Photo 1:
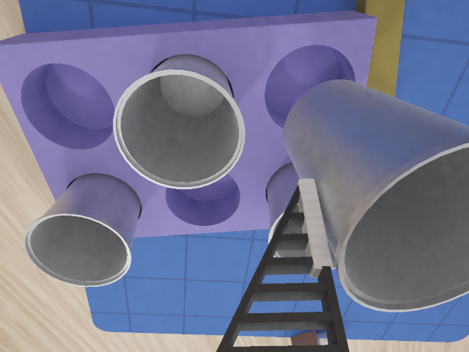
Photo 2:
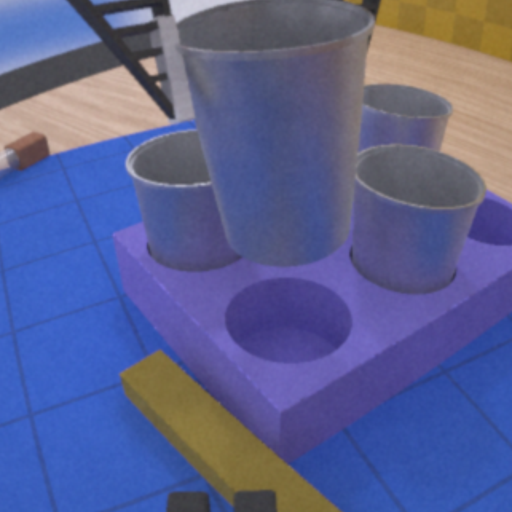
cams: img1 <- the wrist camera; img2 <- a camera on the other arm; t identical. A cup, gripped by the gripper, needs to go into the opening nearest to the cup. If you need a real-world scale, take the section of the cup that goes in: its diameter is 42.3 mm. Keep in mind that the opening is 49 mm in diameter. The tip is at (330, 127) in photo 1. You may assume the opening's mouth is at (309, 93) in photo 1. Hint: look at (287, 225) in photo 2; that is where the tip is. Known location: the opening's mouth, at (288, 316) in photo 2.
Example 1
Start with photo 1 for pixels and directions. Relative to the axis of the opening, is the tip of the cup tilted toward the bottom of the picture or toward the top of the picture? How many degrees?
1° down
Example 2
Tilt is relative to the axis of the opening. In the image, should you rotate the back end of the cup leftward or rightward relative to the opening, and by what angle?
Leftward, 7°
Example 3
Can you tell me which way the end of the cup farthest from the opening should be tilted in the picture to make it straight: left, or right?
Left
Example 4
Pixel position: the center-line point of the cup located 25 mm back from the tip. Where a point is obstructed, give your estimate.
(357, 154)
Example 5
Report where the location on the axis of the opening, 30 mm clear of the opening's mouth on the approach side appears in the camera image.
(324, 113)
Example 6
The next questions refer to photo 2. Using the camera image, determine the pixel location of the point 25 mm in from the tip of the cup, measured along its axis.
(282, 162)
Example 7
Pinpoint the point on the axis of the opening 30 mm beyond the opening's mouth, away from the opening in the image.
(291, 252)
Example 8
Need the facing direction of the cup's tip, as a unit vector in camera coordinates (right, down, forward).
[0.11, 0.65, 0.75]
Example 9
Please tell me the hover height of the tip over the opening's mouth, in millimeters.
39.6
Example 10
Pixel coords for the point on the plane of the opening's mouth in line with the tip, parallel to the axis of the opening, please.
(284, 312)
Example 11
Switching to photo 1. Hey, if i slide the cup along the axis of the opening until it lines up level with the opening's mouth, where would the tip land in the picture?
(309, 97)
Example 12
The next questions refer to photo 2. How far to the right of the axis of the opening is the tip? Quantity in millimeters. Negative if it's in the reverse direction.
-1.7
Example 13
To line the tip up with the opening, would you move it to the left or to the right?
right
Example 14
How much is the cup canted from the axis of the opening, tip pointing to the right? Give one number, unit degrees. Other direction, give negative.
5
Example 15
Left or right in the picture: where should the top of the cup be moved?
Right
